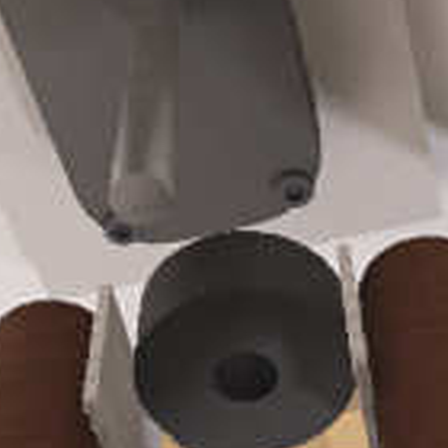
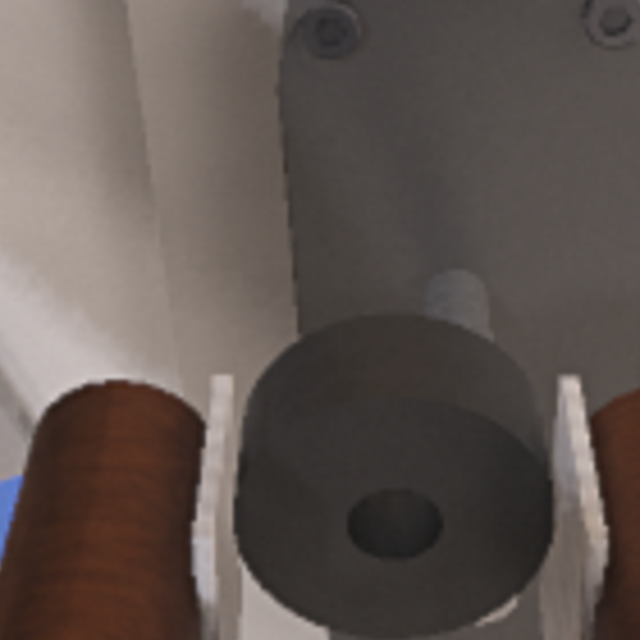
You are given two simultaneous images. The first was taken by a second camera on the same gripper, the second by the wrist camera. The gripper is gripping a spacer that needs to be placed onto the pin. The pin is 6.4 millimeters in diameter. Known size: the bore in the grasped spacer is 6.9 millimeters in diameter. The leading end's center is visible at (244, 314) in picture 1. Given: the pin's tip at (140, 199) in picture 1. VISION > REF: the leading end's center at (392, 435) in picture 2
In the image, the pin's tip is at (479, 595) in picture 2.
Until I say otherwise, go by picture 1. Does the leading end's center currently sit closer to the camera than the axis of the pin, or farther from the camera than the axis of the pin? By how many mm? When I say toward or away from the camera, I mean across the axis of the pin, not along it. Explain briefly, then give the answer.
Picture 1: leading end at (244, 314), pin at (140, 199)
Picture 2: leading end at (392, 435), pin at (479, 595)
Let g be the gap along the axis, d the offset away from picture 1's camera, and s the offset to the right in picture 1
s ≈ 11.4 mm
In picture 1 it looks 11.3 mm out along the axis: 0.55 g + 0.83 d - 0.07 s = 11.3
In picture 2 it looks -12.5 mm out along the axis: 0.7 g - 0.67 d - 0.25 s = -12.5
Solving: g = 0.1 mm, d = 14.5 mm
=> Farther, 14.5 mm

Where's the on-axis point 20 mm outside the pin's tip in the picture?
(126, 324)

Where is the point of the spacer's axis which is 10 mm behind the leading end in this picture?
(245, 376)

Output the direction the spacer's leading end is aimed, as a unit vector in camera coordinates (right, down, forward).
[-0.01, -0.59, 0.81]

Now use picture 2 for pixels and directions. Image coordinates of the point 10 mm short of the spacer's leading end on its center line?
(394, 522)

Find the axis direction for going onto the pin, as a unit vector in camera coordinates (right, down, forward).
[-0.01, -0.59, 0.81]

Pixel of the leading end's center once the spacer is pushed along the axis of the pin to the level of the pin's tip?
(392, 434)

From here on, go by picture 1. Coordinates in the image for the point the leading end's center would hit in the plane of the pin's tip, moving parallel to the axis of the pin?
(244, 314)

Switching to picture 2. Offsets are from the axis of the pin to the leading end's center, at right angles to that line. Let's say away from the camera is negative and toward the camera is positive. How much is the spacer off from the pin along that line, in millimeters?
+17.4 mm
